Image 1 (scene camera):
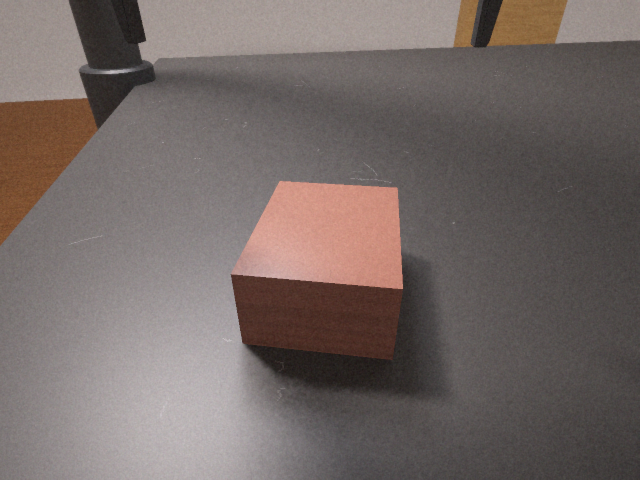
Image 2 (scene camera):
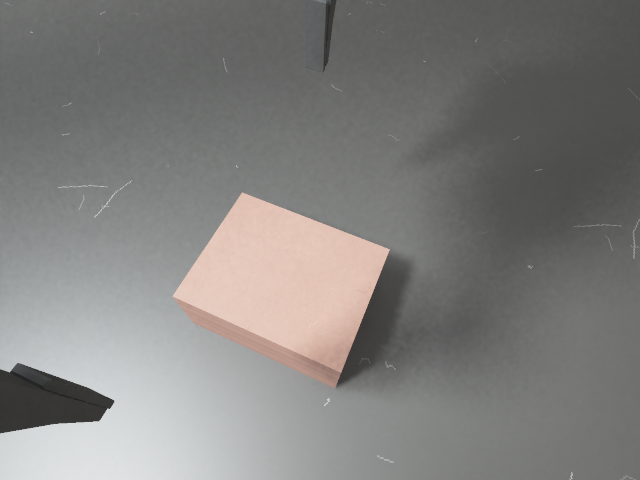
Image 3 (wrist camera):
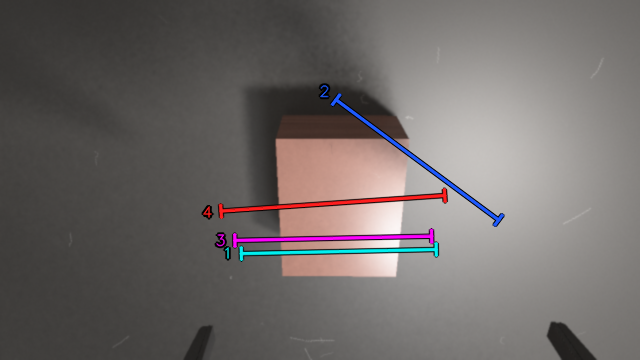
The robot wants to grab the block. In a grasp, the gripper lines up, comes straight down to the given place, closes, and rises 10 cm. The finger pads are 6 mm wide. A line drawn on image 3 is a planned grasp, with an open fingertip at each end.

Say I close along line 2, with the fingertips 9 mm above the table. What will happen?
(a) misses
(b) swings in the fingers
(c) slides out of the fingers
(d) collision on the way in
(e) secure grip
c
